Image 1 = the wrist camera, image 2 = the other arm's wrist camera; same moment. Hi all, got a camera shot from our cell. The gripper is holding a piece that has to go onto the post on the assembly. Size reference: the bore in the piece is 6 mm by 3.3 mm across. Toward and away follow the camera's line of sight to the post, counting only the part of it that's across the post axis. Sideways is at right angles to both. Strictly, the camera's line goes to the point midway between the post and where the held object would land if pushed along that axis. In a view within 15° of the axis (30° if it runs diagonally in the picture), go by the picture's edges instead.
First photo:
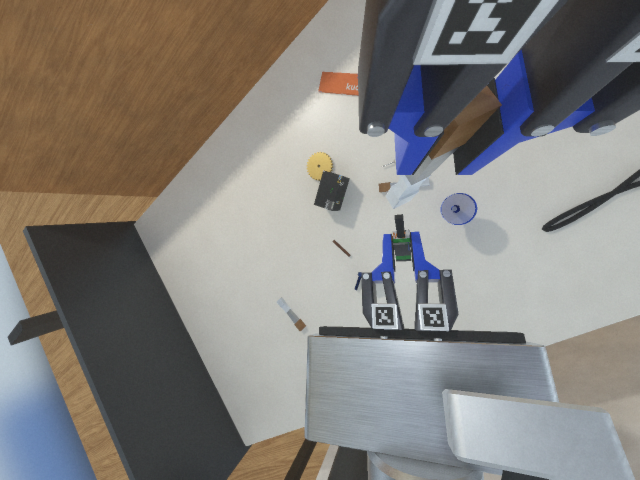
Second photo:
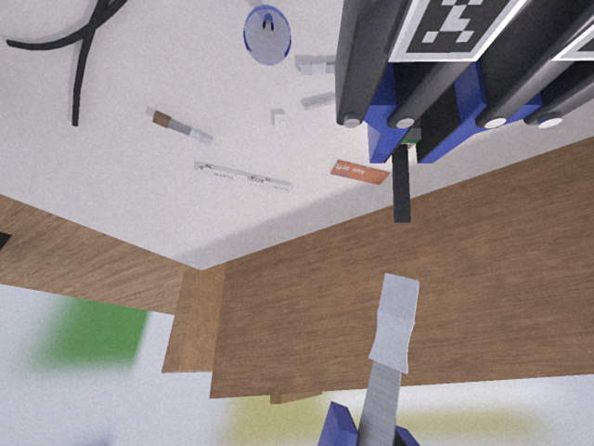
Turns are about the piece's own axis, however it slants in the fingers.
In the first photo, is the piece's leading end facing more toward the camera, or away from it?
away
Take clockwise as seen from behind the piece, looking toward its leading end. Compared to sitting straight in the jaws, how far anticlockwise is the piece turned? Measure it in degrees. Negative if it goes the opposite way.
27
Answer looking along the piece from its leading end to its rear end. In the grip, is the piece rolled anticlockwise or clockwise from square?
clockwise
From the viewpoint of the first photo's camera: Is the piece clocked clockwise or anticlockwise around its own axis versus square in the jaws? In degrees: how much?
27 degrees anticlockwise
